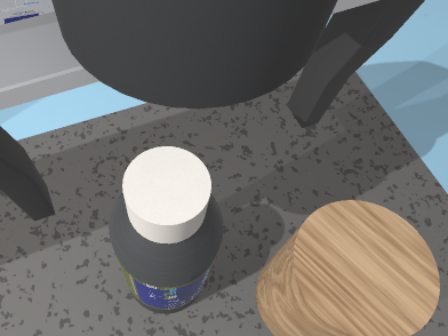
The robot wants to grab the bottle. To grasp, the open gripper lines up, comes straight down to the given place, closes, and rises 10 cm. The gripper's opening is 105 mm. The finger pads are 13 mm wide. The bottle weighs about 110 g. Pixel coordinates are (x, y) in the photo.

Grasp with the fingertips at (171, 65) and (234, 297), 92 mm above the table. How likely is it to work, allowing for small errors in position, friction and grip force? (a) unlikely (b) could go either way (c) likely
a
